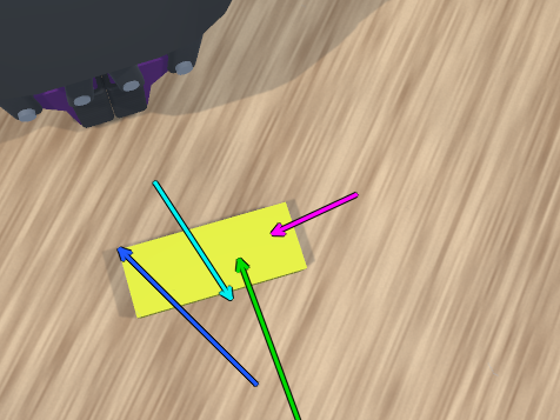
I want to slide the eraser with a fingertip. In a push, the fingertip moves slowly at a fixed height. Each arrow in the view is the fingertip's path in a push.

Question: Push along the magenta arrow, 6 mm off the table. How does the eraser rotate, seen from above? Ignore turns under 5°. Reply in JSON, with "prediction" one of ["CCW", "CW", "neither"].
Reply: {"prediction": "neither"}
